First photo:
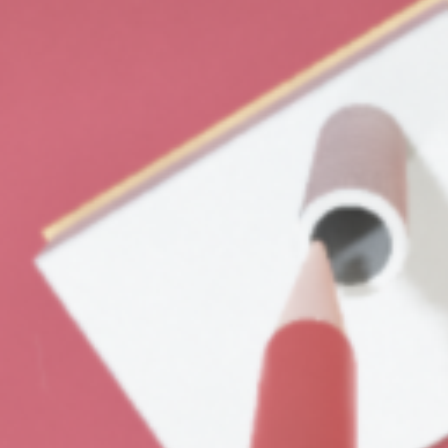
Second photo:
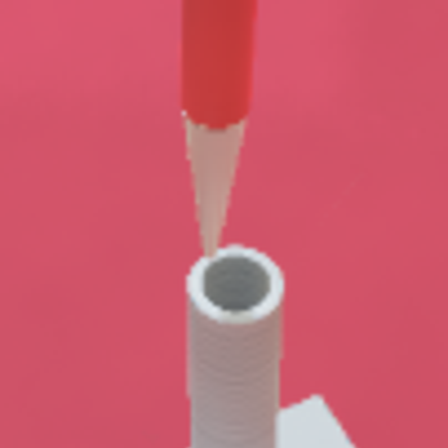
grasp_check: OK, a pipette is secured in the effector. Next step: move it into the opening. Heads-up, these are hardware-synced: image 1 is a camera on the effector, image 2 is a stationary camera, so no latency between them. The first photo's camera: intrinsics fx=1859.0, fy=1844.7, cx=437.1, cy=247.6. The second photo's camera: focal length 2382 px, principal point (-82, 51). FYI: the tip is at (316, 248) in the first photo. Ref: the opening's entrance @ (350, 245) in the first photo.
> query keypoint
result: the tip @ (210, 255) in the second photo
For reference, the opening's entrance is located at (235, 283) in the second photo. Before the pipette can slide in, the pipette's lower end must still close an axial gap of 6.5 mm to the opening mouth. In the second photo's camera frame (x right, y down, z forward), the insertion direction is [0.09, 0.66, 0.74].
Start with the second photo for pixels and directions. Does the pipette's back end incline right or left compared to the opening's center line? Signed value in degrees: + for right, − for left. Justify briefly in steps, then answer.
Tip at (210, 255)
50 mm back along its center line: (216, 88)
If it were straight, that would be at (210, 74)
The difference has a component of 6.0 px right
At about 6.08 px/mm, that's 6.0 / 6.08 = 1.0 mm
Its back end leans asin(1.0 / 50) = 1° that way, so its tip points left
Answer: 1
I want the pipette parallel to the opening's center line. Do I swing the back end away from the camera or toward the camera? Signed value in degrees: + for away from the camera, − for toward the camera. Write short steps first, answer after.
If it were straight, the pipette would be seen about 37° from end-on
It's seen about 33° from end-on
Its back end leans 37 - 33 = 4° toward the camera, so its tip points away from the camera
Answer: 4
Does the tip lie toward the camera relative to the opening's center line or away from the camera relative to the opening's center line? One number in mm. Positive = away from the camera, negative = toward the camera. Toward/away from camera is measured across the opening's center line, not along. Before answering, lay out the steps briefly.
The second photo: tip at (210, 255), opening at (235, 283)
The first photo: tip at (316, 248), opening at (350, 245)
Let g be the gap along the axis, d the offset away from the second photo's camera, and s the offset to the right in the second photo
s ≈ -4.7 mm
In the second photo it looks 5.0 mm out along the axis: 0.59 g + 0.81 d + 0.01 s = 5.0
In the first photo it looks 1.0 mm out along the axis: 0.25 g - 0.95 d - 0.16 s = 1.0
Solving: g = 6.5 mm, d = 1.5 mm
Answer: 1.5
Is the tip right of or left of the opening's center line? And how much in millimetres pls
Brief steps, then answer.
Tip at (210, 255), opening at (235, 283)
Gap along the axis ≈ 6.5 mm
Pushed straight in, it lands at (209, 276)
Its miss has a component of 25.9 px left
Scale that way ≈ 5.49 px/mm
Offset = 25.9 / 5.49 = 4.7 mm
Answer: Left, 4.7 mm
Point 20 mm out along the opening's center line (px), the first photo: (346, 280)
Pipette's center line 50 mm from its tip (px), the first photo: (308, 373)
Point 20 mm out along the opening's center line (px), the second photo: (236, 216)
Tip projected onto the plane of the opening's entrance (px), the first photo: (318, 237)
